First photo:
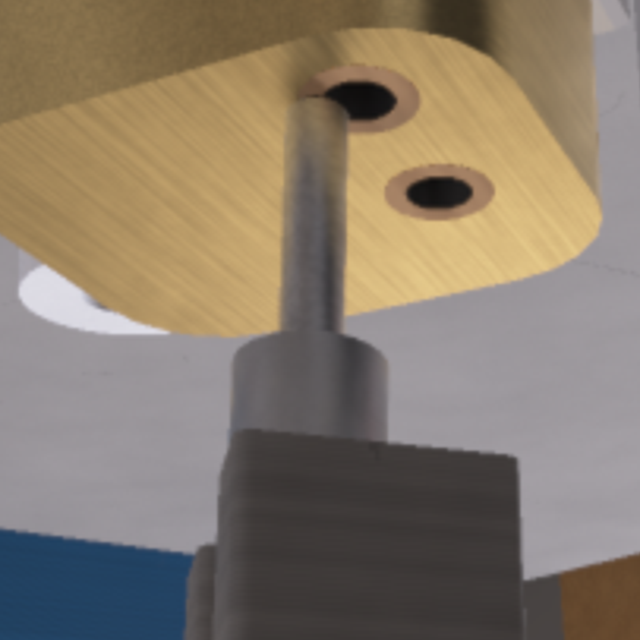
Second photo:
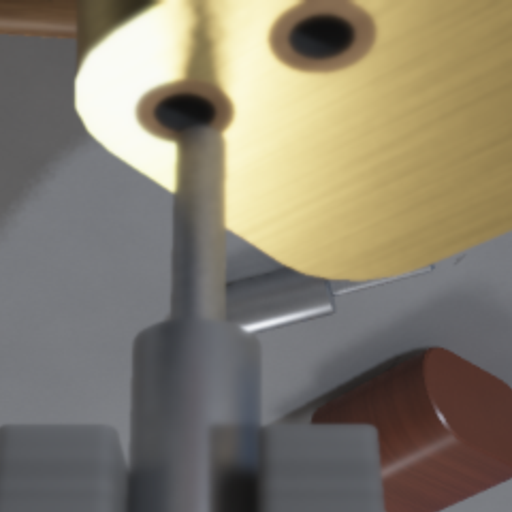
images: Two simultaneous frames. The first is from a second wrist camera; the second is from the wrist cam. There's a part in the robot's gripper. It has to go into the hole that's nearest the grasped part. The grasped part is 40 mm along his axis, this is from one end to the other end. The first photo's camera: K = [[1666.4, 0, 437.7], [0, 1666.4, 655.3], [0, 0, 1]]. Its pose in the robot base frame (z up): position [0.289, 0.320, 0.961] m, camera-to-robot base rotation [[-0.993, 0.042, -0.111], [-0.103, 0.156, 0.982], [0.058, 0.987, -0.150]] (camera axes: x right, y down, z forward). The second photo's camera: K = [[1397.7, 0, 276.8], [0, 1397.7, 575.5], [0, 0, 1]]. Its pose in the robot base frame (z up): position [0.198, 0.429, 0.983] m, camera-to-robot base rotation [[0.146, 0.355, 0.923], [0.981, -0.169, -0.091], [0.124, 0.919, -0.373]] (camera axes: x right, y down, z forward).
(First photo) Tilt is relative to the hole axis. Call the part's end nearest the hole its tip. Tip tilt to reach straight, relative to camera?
3° toward the camera.

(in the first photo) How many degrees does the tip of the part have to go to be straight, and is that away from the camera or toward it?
3°, toward the camera

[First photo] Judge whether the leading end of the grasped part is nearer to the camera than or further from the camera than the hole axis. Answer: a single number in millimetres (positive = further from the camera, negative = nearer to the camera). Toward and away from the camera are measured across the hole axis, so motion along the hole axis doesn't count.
0.6

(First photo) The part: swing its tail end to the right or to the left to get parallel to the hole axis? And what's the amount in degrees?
1 deg right

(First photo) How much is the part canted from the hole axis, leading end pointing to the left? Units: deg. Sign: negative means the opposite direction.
-1

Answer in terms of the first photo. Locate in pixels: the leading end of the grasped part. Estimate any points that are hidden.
[317, 108]

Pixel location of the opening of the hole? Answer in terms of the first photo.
[359, 100]

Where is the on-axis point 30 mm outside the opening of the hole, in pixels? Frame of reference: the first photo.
[364, 557]

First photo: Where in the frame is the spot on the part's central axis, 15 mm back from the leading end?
[311, 322]

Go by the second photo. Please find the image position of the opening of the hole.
[184, 112]

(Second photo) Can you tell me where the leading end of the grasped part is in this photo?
[201, 135]

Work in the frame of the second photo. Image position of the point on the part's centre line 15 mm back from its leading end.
[197, 311]

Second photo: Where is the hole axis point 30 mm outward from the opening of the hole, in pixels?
[197, 481]

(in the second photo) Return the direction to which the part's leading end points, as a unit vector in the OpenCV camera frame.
[0.00, -0.96, 0.29]

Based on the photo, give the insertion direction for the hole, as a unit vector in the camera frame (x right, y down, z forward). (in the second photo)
[-0.05, -0.95, 0.32]

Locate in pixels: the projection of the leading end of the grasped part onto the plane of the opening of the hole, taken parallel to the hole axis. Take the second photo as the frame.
[201, 132]

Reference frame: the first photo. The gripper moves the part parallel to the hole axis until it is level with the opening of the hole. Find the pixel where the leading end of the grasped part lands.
[317, 105]

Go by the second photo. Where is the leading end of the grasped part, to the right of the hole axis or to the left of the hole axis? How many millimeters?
1.2 mm right

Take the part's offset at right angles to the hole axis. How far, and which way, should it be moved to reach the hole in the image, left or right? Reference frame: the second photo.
1.2 mm left
